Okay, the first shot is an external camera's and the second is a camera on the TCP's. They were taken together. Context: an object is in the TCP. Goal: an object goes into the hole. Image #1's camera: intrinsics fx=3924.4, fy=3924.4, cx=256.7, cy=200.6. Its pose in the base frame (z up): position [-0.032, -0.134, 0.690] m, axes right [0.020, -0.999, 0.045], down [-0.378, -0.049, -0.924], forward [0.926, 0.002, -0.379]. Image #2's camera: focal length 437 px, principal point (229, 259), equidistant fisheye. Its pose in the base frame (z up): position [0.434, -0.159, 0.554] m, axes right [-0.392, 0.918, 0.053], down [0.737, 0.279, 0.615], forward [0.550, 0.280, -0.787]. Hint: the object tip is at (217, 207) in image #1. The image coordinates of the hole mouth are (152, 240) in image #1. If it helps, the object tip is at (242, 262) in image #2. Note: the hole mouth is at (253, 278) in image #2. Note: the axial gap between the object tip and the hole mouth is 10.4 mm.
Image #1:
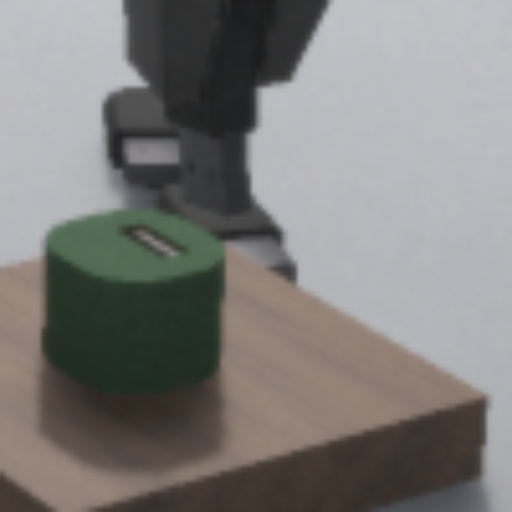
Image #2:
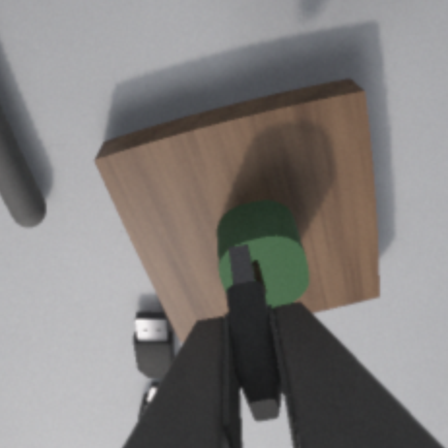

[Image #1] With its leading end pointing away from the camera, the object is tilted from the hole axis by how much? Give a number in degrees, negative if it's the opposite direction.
-8
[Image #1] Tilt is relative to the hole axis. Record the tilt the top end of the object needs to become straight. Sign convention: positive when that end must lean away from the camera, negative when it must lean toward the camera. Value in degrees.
-8°
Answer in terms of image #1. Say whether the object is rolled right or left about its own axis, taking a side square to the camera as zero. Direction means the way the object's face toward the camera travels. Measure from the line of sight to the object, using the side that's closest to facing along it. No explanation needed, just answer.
Right
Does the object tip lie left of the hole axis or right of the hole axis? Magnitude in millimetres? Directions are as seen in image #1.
9.2 mm right
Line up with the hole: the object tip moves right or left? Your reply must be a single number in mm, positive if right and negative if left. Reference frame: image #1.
-9.2
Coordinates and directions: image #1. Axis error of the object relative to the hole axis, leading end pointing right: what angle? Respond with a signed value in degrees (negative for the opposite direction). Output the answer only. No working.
+6
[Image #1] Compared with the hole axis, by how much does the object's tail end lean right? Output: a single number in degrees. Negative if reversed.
-6
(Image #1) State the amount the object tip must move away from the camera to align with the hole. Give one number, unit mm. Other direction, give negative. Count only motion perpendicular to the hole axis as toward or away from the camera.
+11.5
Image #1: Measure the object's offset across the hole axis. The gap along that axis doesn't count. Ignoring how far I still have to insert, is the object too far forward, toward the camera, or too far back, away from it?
It's too far forward.
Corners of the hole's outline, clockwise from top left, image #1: (114, 229), (142, 222), (191, 251), (163, 258)
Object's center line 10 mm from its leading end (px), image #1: (212, 139)
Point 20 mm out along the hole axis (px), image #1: (157, 113)
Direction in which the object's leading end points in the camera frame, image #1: [0.06, 0.97, 0.25]
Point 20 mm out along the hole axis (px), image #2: (261, 333)
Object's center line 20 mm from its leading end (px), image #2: (253, 335)
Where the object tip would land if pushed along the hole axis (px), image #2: (238, 236)
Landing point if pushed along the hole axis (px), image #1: (214, 273)
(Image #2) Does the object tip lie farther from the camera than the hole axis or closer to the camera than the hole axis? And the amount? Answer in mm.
14.5 mm closer
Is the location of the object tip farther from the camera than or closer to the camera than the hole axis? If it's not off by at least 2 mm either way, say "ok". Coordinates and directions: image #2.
Closer
